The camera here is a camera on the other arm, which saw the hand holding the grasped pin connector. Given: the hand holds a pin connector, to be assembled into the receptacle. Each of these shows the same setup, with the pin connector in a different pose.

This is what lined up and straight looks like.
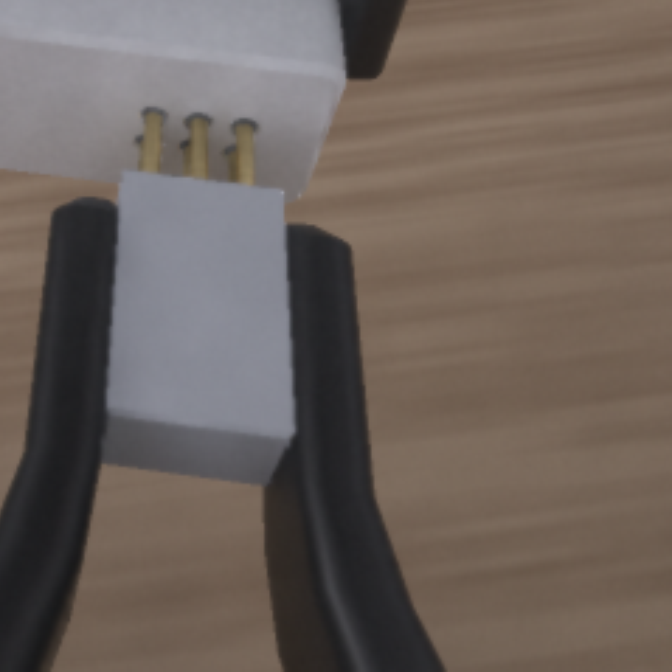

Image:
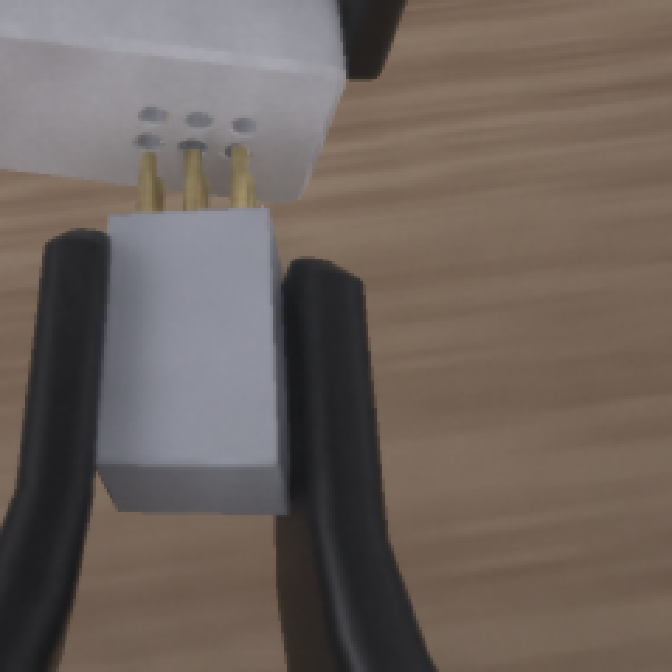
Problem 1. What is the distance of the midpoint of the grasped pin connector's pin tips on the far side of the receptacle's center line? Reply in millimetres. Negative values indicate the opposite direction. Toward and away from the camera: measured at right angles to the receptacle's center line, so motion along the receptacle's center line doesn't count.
1
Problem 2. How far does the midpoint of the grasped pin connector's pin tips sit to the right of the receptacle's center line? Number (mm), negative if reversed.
0
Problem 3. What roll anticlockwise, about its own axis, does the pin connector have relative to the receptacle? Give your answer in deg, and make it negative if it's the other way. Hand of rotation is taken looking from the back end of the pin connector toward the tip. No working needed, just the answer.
17.7

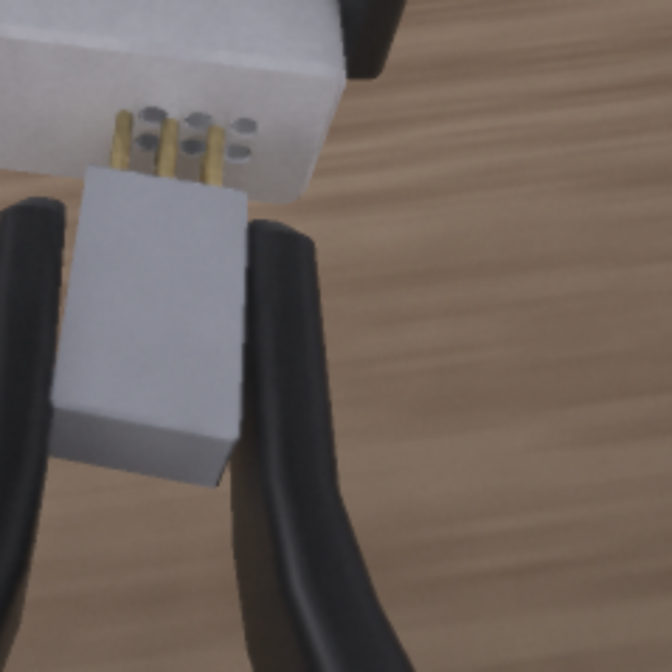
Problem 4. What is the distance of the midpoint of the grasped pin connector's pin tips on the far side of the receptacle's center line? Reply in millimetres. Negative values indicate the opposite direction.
0
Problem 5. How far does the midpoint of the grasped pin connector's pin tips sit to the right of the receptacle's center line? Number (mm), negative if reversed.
-2
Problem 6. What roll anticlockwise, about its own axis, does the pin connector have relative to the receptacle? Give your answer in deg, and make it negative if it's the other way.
0.0

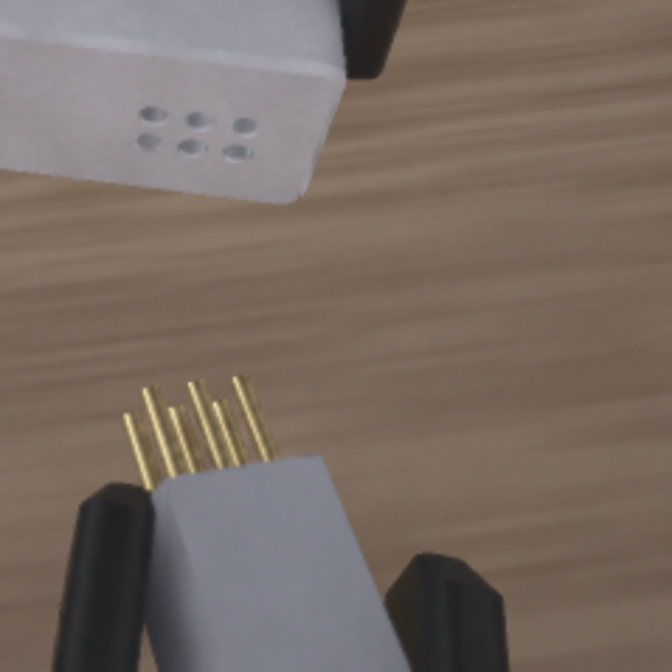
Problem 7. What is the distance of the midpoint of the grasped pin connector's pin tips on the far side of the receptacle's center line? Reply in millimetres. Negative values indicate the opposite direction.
4
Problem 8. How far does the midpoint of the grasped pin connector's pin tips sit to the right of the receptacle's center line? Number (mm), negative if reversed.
0
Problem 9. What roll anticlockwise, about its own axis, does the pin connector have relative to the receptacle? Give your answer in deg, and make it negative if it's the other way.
-15.1

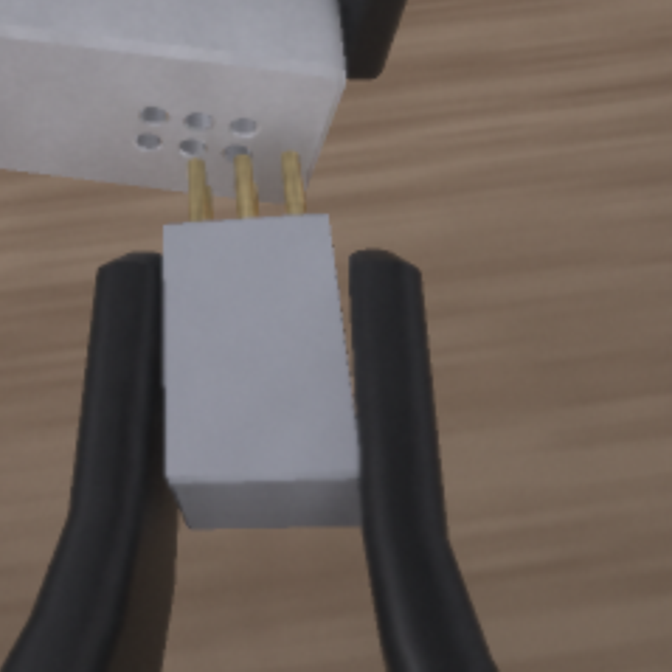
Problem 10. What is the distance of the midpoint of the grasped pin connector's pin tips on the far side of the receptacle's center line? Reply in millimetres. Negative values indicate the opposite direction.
1
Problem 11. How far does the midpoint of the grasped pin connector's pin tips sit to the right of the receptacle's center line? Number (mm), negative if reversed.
4
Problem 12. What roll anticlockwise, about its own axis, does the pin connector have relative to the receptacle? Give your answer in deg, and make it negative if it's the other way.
16.6

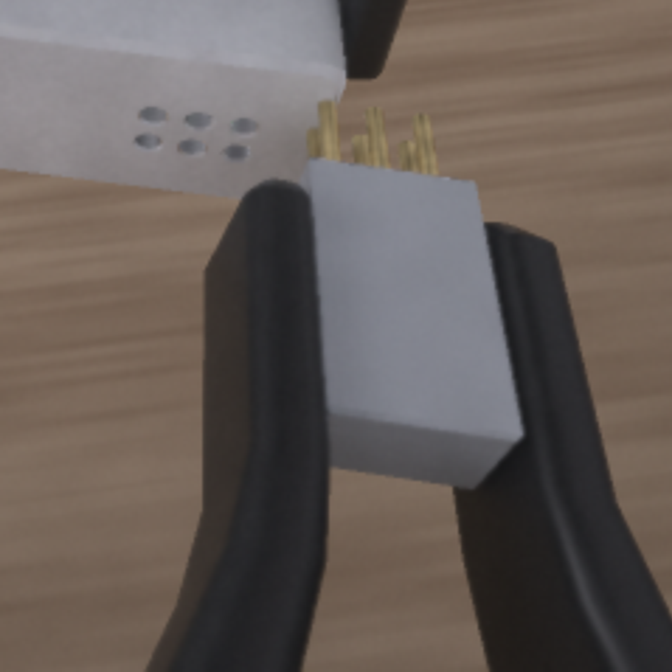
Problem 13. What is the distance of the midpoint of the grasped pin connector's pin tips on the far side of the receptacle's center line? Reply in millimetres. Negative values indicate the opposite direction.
-1
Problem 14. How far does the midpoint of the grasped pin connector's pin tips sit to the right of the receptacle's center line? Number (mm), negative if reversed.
13
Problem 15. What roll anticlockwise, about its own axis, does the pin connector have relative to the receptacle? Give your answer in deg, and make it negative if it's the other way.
-2.2

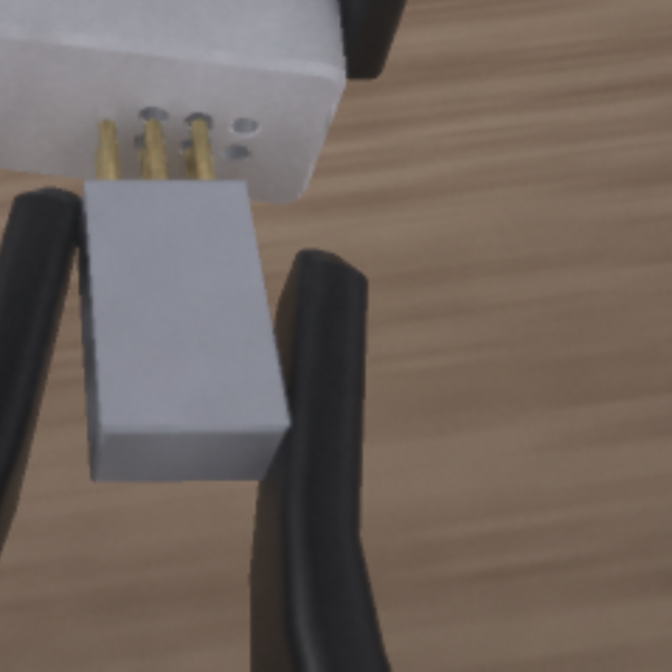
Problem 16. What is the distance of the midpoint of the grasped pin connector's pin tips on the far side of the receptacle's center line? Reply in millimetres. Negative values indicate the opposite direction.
-1
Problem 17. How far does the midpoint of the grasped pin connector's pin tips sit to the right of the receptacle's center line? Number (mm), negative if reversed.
-4
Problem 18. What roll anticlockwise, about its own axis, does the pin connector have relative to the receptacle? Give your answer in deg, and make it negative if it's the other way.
0.3

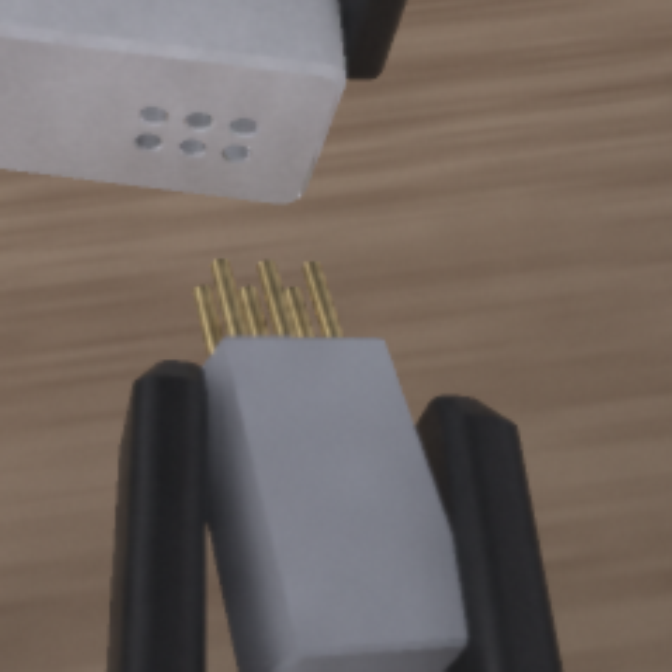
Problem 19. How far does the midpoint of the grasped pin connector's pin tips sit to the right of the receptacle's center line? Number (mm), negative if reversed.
4
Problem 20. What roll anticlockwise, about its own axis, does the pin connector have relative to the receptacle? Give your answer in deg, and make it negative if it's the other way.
-11.9
